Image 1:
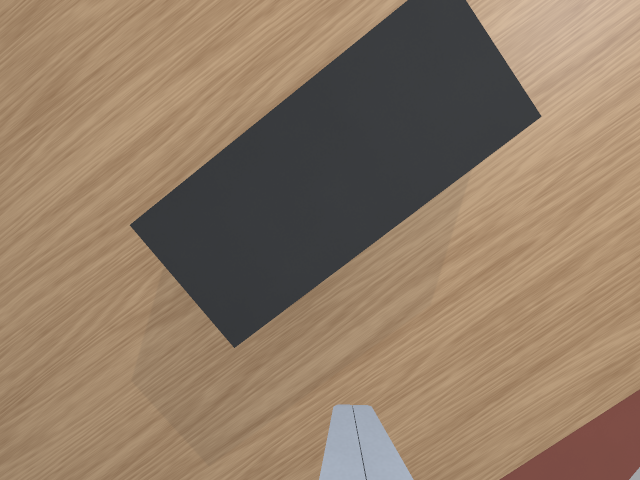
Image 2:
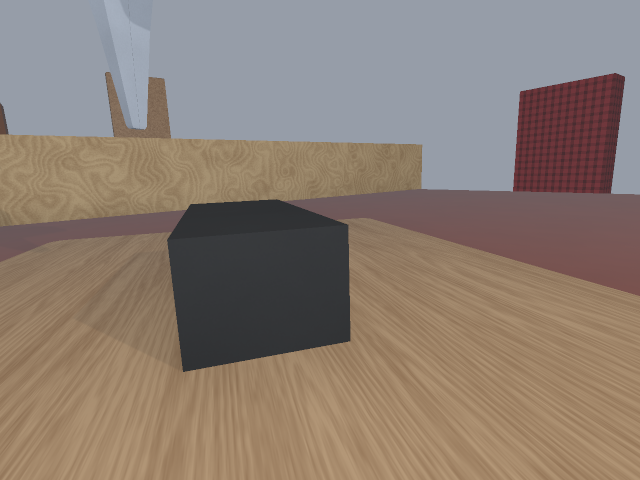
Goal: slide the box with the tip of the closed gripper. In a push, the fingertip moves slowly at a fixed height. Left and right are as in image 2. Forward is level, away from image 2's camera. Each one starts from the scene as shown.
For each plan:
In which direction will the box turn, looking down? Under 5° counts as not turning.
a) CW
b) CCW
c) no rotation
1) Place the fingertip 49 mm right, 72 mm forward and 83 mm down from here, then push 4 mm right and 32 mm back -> c
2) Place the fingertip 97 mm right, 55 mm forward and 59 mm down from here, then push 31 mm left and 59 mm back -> b
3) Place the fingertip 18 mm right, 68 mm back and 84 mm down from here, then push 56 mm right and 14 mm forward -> b
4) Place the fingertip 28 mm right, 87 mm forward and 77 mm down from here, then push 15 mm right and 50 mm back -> c
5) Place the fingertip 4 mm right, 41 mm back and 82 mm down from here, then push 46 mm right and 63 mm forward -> a
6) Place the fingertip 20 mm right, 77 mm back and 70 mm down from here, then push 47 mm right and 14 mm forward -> b
